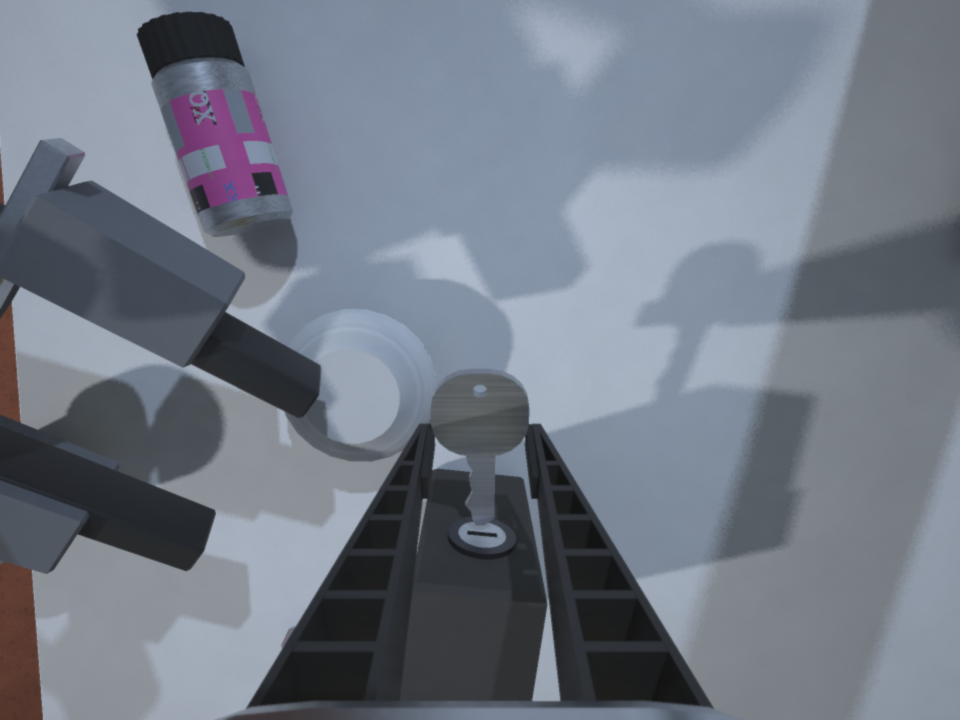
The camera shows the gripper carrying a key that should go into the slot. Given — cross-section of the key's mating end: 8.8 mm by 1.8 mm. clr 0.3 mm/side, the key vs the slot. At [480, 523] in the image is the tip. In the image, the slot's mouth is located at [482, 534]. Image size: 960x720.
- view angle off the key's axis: 46°

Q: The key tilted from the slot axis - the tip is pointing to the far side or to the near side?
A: far side

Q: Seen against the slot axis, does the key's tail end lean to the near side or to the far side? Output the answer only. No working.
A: near side
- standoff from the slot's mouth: 3 mm

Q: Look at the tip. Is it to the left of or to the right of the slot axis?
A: left

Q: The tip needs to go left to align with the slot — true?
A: no
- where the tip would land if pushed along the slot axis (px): [478, 532]

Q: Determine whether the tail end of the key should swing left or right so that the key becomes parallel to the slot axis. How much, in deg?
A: right, 5°

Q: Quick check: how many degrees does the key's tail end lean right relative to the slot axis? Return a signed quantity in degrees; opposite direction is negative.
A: -5

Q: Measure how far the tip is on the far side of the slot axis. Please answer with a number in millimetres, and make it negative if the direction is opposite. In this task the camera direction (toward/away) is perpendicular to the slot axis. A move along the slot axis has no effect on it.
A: 1
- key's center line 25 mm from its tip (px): [480, 458]
